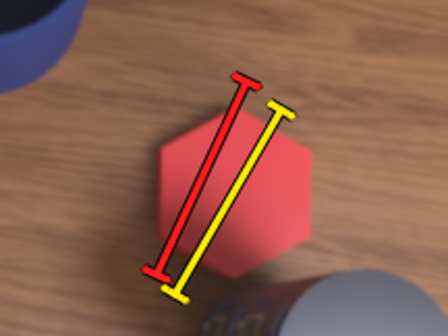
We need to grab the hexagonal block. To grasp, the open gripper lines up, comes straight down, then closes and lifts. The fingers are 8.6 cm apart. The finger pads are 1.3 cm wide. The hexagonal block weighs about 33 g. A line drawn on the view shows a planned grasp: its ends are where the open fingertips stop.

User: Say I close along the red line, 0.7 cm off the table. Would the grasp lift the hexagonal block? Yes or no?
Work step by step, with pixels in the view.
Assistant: Open fingertips: [156, 274] and [246, 81]
Way in: clear.
The fingers overlap it by 0.5 cm from their tips.
Width at the pads: 5.9 cm
Once gripped, the pads press on it head-on.
Weight: about 33 g
Center of mass: [232, 194], 1.4 cm horizontally from the middle of where it's gripped
The pads can hold that.
Answer: Yes
